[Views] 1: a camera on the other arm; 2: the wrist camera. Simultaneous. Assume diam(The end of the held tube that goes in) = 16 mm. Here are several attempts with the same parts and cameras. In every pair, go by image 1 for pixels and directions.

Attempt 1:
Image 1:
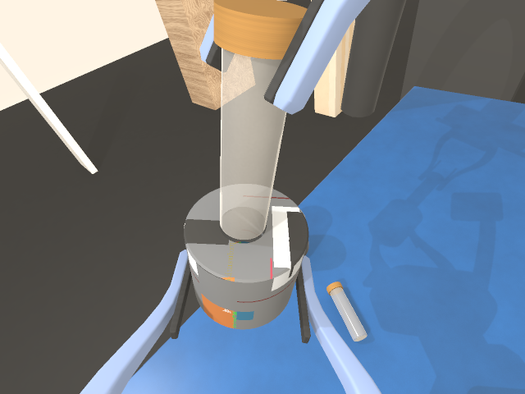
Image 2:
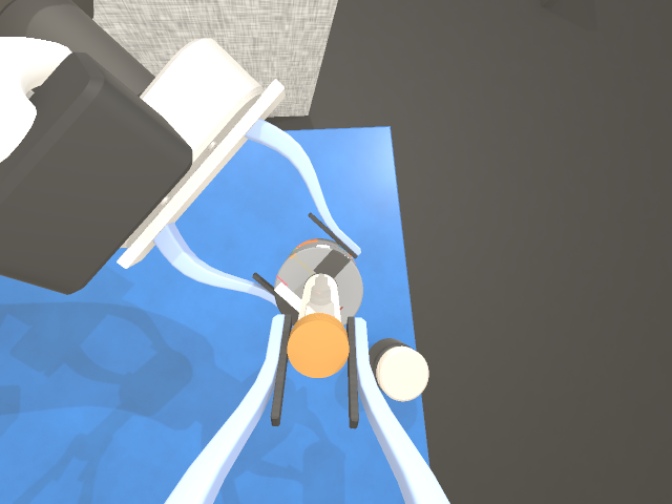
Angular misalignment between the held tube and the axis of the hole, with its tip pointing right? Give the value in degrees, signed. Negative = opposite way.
-2
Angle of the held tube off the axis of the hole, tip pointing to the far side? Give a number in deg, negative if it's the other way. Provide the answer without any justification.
-2
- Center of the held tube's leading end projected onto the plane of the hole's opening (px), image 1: [242, 224]

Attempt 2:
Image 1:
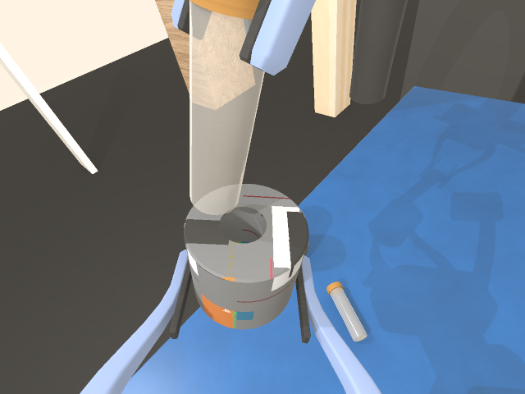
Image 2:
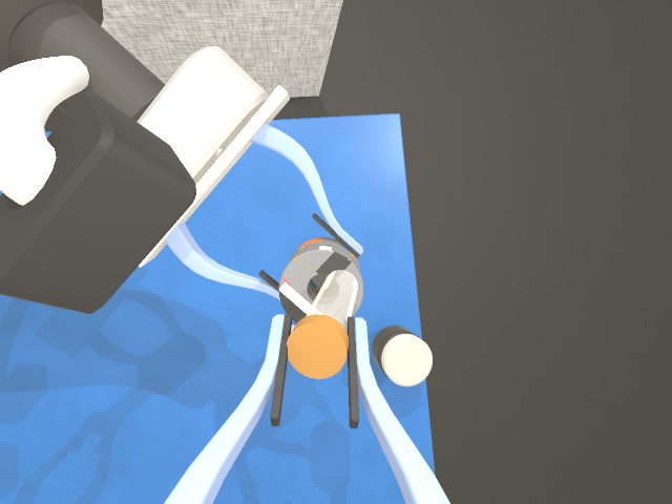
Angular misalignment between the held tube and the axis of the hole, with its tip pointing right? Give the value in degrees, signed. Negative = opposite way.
-6
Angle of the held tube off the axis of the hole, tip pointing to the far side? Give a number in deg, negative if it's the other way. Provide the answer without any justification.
5
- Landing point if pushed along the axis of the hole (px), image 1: [215, 215]

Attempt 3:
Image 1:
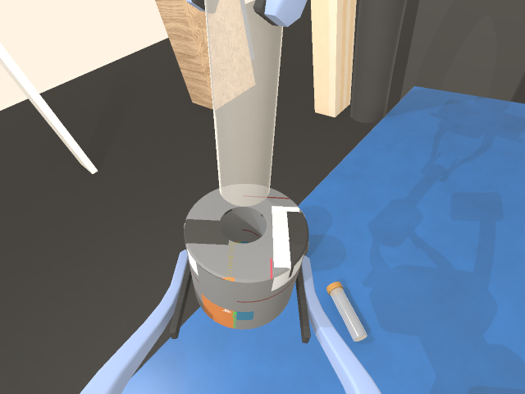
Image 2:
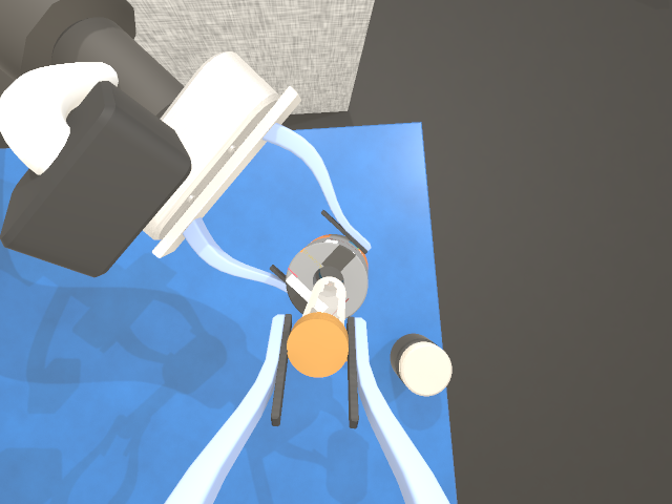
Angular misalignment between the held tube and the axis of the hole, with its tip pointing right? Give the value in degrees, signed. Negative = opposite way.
2
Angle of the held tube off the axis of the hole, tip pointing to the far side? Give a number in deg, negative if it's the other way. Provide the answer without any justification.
-2
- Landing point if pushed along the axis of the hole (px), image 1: [243, 217]

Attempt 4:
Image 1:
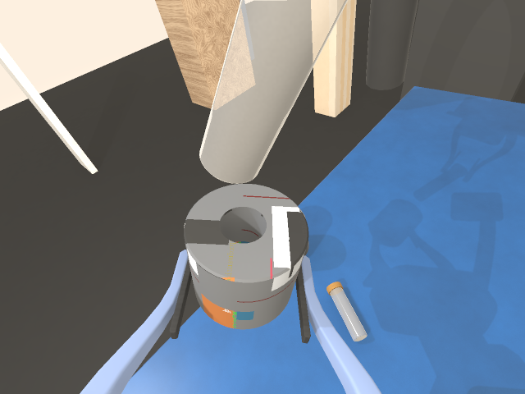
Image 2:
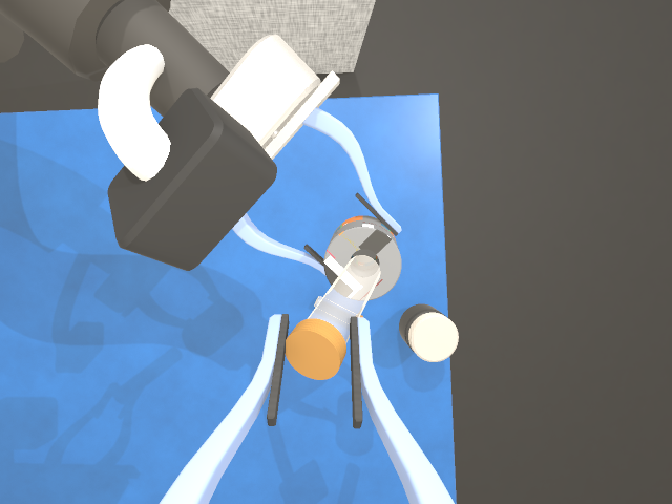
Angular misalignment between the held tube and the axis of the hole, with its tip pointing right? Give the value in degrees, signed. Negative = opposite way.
-16
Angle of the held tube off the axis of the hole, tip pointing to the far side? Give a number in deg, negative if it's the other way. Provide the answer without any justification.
5
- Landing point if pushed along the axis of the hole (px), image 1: [229, 232]
